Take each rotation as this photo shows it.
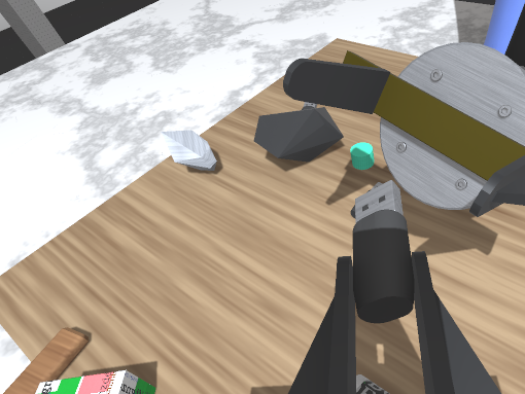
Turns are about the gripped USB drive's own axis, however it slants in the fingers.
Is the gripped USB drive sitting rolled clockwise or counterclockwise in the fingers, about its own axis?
counterclockwise

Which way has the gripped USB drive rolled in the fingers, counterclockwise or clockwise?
counterclockwise
